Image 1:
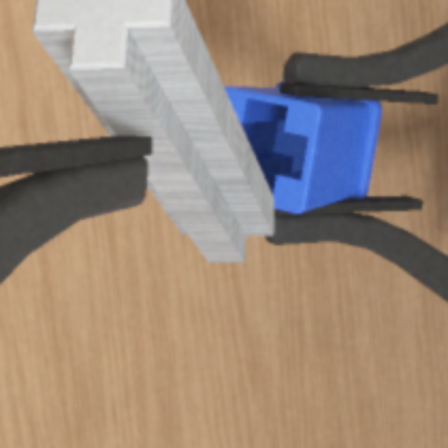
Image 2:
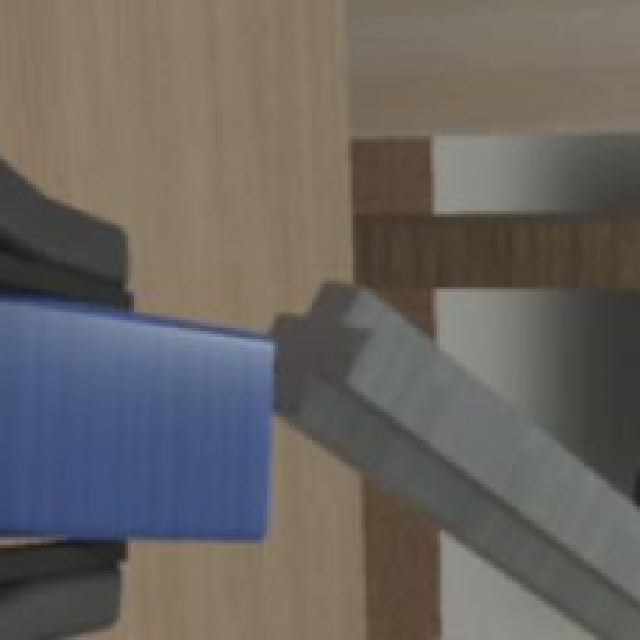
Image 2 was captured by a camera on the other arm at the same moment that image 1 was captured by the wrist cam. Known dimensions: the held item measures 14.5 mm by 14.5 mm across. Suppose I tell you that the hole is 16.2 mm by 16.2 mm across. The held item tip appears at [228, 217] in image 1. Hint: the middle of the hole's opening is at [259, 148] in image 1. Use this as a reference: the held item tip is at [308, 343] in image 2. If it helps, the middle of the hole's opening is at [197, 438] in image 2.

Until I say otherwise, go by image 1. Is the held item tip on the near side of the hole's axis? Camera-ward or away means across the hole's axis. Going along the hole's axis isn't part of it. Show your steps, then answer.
Image 1: leading end at [228, 217], hole at [259, 148]
Image 2: leading end at [308, 343], hole at [197, 438]
Let g be the gap along the axis, d the offset away from image 1's camera, and s the offset downward in image 1
s ≈ 10.0 mm
In image 1 it looks 6.4 mm out along the axis: 0.32 g + 0.95 d - 0.07 s = 6.4
In image 2 it looks 10.2 mm out along the axis: 0.69 g - 0.69 d + 0.24 s = 10.2
Solving: g = 14.0 mm, d = 2.7 mm
Answer: no

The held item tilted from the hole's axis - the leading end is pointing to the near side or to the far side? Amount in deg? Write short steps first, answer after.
Leading end at [228, 217]
50 mm back along its center line: [162, 105]
If it were straight, that would be at [90, 256]
The difference has a component of 86.0 px to the near side
At about 7.42 px/mm, that's 86.0 / 7.42 = 11.6 mm
Its rear end leans asin(11.6 / 50) = 13° that way, so its leading end points to the far side
Answer: far side, 13°

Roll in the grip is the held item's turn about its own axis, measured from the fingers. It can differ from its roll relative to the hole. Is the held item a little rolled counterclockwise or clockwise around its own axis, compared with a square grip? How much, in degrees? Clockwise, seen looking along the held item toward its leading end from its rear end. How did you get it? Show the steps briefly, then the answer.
Across its leading end, its midline runs from [186, 217] to [271, 218]
Square in the fingers, that would run from [187, 215] to [271, 220]
So it's rolled about 3° counterclockwise
Answer: counterclockwise, 3°

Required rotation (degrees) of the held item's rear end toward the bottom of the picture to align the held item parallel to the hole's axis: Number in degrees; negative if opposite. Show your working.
Leading end at [228, 217]
50 mm back along its center line: [162, 105]
If it were straight, that would be at [90, 256]
The difference has a component of 133.6 px toward the top of the picture
At about 8.25 px/mm, that's 133.6 / 8.25 = 16.2 mm
Its rear end leans asin(16.2 / 50) = 19° that way, so its leading end points toward the bottom of the picture
Answer: +19

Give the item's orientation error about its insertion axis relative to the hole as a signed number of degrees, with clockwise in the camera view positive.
-14°

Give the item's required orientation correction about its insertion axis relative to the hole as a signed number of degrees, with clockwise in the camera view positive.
14°

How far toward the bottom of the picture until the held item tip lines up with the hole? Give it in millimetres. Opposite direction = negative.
-10.0

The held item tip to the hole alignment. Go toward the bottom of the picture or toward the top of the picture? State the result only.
up

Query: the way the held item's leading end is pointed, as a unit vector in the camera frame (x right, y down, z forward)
[0.23, 0.44, 0.87]

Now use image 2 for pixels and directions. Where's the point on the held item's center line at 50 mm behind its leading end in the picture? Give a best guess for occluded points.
[578, 546]

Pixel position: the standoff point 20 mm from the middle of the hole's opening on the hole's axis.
[330, 450]

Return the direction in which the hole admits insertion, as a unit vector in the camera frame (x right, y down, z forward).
[-0.69, -0.07, -0.72]

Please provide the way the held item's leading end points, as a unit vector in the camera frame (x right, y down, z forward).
[-0.68, -0.45, -0.57]

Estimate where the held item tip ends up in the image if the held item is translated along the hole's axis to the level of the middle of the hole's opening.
[211, 327]

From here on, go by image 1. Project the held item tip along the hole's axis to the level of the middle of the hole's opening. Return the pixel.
[256, 210]

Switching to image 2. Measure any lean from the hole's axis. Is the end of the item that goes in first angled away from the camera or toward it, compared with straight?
away

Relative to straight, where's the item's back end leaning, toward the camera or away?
It's leaning toward the camera.

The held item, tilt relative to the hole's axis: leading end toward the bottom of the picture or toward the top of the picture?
up
